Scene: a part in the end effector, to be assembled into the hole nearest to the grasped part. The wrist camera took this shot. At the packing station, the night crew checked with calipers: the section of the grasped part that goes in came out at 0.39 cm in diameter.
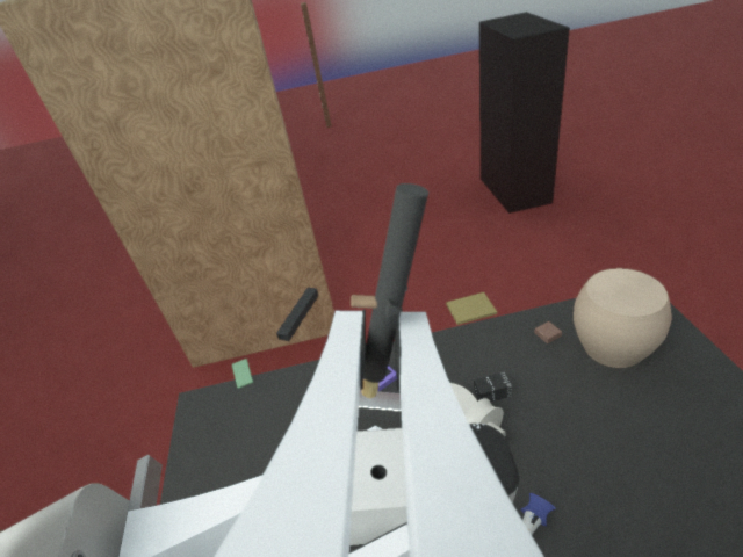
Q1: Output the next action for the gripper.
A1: Swing the part's tail end 8° to the left and 3° toward the viewer, pivoting on its tip. Move the part 2.8 mm to the right and 4.4 mm toward the viewer. Then guide it straight in.
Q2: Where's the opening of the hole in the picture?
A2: (378, 472)
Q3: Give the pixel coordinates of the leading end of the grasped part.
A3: (369, 392)
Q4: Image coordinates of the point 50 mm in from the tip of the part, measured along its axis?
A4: (408, 207)
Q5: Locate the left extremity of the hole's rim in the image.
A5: (370, 472)
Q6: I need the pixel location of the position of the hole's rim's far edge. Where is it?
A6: (378, 465)
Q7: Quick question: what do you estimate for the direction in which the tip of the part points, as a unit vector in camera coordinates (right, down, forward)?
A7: [-0.15, 0.83, 0.54]
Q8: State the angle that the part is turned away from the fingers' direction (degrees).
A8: 80°
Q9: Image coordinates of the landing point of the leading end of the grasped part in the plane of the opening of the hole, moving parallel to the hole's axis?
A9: (368, 457)
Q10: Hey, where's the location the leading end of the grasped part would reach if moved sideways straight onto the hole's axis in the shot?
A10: (380, 407)
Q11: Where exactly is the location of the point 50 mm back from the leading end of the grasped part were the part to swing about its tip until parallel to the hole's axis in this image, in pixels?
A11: (370, 210)
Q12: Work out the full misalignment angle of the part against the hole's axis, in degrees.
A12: 9°
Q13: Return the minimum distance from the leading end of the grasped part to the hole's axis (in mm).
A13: 5.2 mm
